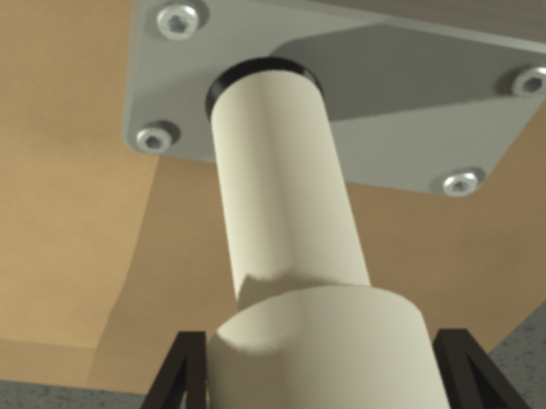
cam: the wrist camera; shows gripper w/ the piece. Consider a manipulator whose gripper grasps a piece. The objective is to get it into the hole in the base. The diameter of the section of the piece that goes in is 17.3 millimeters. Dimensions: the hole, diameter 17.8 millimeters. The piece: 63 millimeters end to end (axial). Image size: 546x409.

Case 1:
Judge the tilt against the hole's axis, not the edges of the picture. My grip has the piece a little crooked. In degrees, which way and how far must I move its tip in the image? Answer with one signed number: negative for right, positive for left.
-5°
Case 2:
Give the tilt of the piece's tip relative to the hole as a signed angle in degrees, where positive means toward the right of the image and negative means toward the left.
-5°
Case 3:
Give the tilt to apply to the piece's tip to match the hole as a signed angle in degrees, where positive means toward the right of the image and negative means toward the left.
+5°
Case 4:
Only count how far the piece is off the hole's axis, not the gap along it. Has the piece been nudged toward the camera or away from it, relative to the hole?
Toward it
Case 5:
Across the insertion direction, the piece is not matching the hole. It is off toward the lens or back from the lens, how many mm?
Toward the lens, 2.9 mm.
